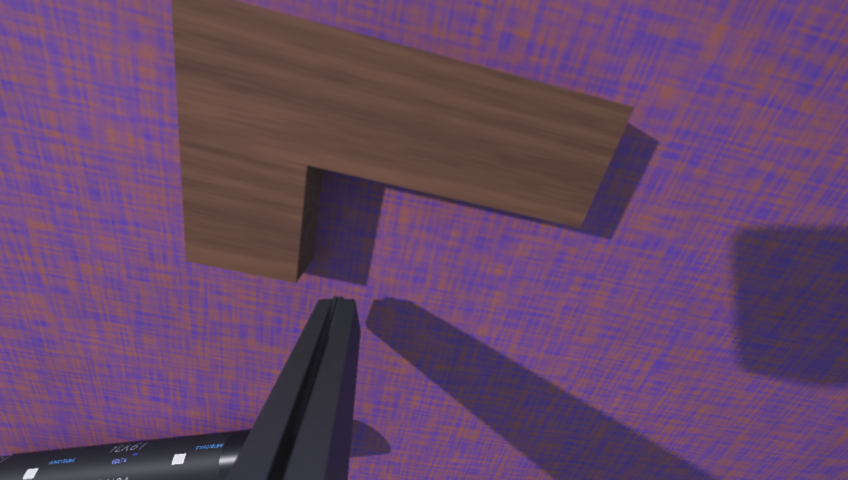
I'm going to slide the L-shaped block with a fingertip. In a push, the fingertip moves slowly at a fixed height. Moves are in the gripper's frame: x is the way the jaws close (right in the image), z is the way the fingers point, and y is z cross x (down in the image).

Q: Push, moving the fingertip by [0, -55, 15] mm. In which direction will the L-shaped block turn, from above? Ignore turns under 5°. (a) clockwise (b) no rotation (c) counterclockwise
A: a
